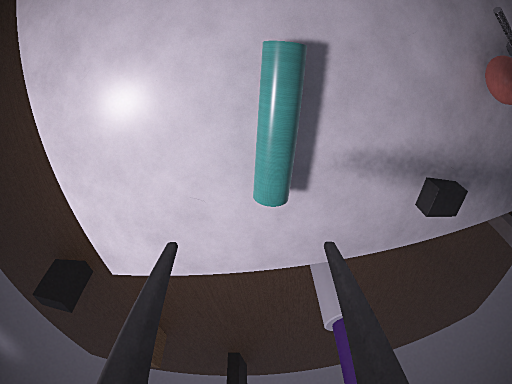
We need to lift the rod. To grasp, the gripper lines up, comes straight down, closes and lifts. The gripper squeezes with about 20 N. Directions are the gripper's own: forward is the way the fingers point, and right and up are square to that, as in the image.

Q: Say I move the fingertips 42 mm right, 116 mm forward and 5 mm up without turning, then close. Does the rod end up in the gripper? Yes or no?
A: Yes

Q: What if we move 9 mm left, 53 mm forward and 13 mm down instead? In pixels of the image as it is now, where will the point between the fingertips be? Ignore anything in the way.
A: (238, 209)

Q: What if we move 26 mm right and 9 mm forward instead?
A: (295, 234)
